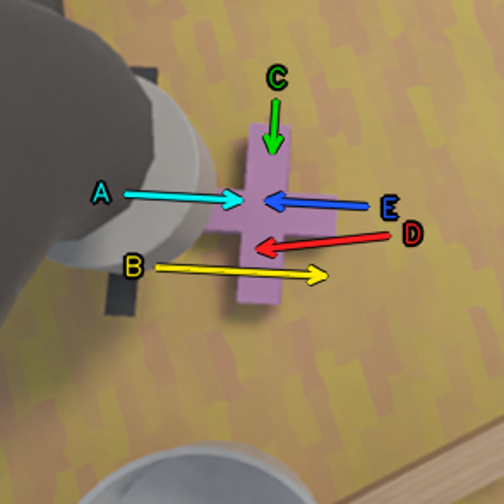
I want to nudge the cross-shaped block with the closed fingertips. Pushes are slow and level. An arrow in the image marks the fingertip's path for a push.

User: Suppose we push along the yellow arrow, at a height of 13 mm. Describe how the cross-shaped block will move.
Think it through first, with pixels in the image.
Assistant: The push goes from (157, 267) to (323, 275).
In the image, it goes mostly right.
The center of mass is at (265, 214).
The push's line passes below the center of mass.
Pushing right, below the center of mass, turns it counterclockwise.
Answer: It slides, and turns counterclockwise by about 50° (seen from above).
